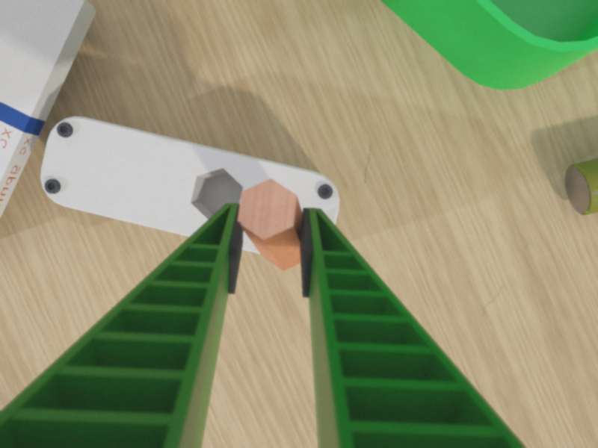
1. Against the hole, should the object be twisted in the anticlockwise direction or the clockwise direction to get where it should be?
clockwise
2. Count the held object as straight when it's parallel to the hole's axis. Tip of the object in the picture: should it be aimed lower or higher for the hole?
higher
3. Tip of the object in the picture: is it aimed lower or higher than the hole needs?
lower
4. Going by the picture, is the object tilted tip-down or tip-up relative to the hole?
tip-down
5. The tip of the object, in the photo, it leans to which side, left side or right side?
right
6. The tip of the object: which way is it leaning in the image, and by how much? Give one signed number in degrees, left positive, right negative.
-4°
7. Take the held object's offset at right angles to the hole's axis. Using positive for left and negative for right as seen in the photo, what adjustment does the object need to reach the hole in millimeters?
+23 mm
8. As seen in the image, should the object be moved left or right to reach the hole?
Left
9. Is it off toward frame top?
No
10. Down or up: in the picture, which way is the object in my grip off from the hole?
down
